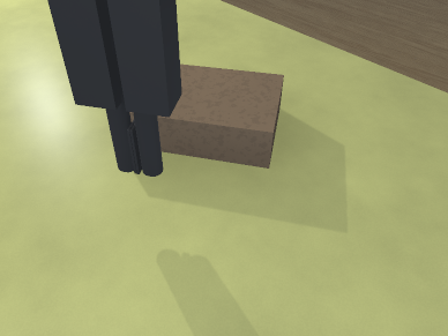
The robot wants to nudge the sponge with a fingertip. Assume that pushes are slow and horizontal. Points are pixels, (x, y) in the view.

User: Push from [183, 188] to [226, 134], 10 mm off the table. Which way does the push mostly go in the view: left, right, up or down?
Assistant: up

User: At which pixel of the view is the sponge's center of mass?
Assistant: [202, 109]

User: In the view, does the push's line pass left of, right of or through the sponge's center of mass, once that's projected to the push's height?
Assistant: Right of it

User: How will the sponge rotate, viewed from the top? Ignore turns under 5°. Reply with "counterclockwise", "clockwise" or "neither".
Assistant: counterclockwise
